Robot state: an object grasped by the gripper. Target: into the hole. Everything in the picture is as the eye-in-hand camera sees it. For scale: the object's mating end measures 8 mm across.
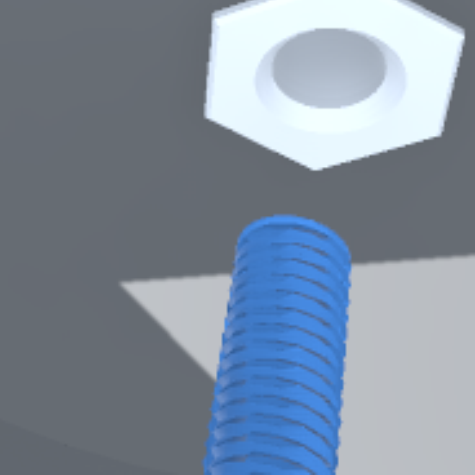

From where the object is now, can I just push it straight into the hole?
Not yet. Swing the object's rear end 8° right, pivoting on its tip. Shift the object 3.4 mm right and 4.5 mm toward the camera. Then guide it straight in.
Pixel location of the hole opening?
(330, 82)
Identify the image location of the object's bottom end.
(293, 249)
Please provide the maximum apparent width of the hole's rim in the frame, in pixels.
116 px
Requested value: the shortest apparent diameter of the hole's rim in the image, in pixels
80 px
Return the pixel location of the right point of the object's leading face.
(350, 255)
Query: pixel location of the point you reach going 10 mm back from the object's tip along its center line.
(279, 376)
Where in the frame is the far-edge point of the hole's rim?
(332, 121)
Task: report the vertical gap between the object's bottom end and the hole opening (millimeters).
11.6 mm
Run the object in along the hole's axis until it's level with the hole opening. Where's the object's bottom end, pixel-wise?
(286, 125)
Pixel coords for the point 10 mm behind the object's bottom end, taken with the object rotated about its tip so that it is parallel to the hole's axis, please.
(301, 378)
